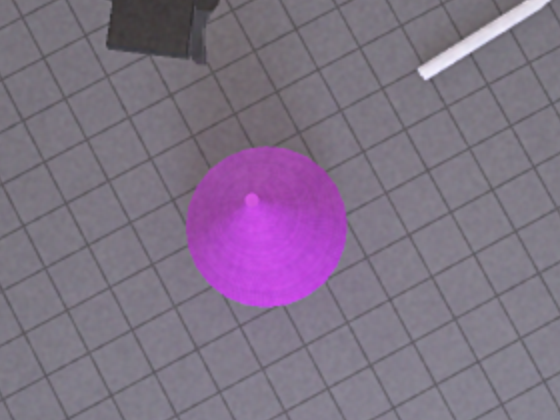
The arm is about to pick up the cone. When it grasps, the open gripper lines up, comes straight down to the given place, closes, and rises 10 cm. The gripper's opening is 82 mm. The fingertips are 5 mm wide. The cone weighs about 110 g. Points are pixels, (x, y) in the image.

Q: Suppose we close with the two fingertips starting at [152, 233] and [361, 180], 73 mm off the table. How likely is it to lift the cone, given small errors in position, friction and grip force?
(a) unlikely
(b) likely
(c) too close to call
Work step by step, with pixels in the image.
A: Way in: clear.
The fingers overlap it by 22 mm from their tips.
Width at the pads: 19 mm
Once gripped, the pads press on it about 20° from head-on.
Weight: about 110 g
Center of mass: [262, 219], 0 mm horizontally from the middle of where it's gripped
The pads can hold that.
Answer: b
